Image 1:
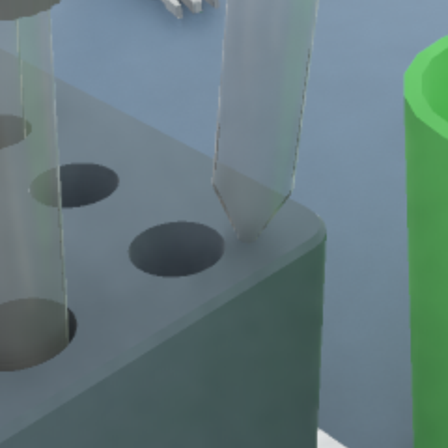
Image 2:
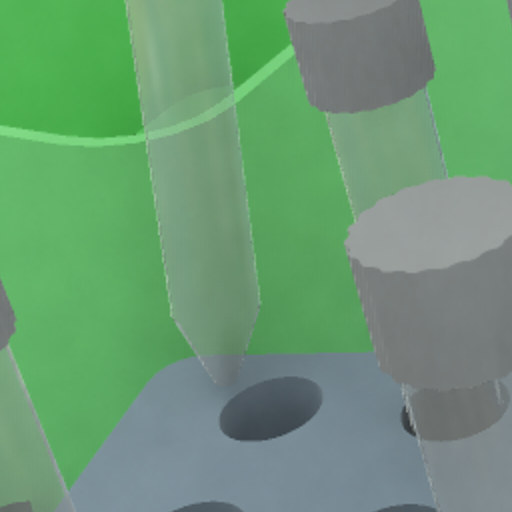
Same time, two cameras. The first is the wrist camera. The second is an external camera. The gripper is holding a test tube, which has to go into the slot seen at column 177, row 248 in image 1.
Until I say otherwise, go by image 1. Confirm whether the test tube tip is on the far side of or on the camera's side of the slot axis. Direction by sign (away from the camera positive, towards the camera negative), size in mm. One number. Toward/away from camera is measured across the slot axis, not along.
+1.8
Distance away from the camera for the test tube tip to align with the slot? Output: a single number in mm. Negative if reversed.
-1.8
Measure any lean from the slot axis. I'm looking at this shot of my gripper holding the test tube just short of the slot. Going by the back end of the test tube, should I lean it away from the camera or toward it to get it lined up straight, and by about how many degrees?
Away from the camera, 11°
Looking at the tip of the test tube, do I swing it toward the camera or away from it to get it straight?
Toward
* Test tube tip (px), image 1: (247, 236)
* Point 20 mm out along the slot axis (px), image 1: (175, 130)
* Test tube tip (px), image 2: (226, 381)
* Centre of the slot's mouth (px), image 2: (270, 408)
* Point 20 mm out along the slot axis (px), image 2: (230, 283)
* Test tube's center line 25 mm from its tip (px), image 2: (203, 213)
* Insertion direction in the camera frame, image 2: [0.21, 0.87, 0.44]
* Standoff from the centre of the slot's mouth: 0.4 mm
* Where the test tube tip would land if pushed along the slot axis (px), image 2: (226, 383)
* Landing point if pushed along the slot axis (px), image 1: (247, 238)
